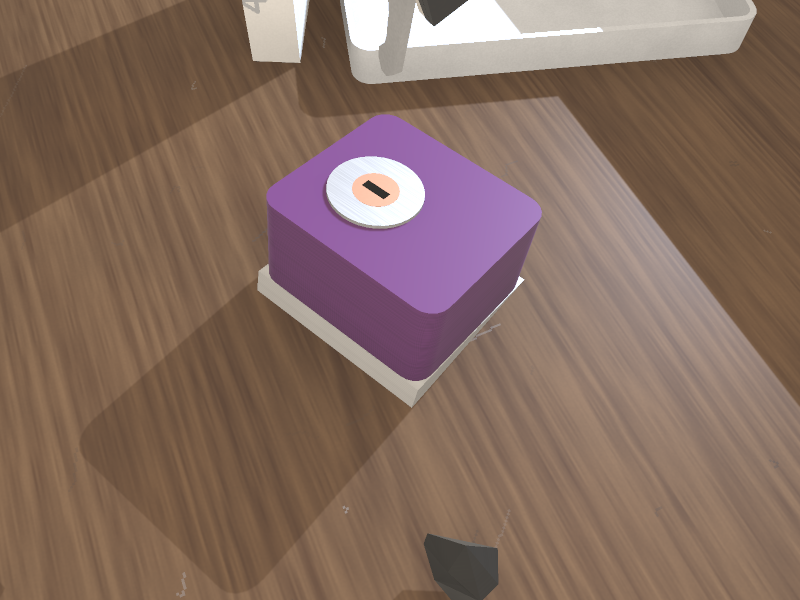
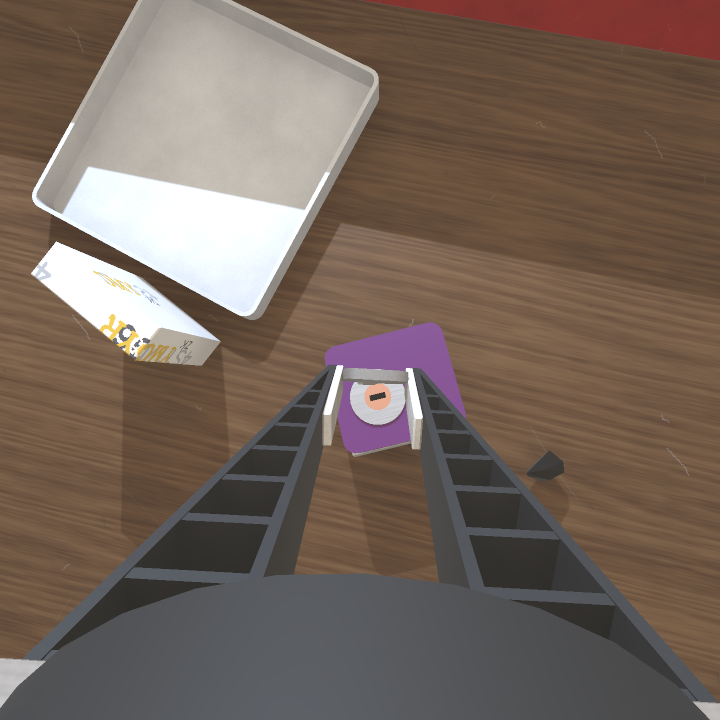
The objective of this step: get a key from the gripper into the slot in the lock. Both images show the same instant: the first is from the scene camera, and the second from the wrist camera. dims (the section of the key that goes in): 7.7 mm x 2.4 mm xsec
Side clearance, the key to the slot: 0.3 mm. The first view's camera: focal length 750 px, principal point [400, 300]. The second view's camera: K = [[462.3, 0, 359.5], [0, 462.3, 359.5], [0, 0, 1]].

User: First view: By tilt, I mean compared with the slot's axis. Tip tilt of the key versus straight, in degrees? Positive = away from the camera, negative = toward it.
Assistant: +11°
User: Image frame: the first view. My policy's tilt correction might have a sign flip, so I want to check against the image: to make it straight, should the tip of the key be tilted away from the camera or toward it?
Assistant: The tip should be tilted toward the camera.
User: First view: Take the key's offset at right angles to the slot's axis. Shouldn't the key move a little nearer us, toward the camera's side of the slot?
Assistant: Yes
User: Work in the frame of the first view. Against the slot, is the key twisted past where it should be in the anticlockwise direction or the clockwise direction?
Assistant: clockwise
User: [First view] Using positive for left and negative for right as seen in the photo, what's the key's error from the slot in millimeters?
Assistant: +1 mm
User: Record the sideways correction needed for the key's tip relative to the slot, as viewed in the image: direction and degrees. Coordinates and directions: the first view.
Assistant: Right, 2°
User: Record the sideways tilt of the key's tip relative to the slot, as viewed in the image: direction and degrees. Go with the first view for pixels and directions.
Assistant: Left, 2°
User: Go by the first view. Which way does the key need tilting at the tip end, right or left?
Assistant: Right
